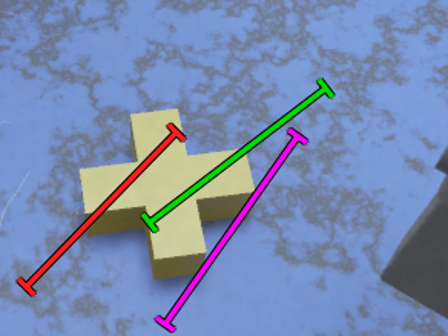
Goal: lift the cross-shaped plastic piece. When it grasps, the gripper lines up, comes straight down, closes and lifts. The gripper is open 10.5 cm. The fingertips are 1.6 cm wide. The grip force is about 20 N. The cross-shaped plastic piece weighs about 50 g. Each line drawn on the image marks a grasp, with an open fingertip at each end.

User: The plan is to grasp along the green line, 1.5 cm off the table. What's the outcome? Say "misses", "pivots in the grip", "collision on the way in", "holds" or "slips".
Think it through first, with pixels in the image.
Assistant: Open fingertips: (149, 222) and (325, 88)
Way in: a finger hits the cross-shaped plastic piece at (162, 229).
Answer: collision on the way in
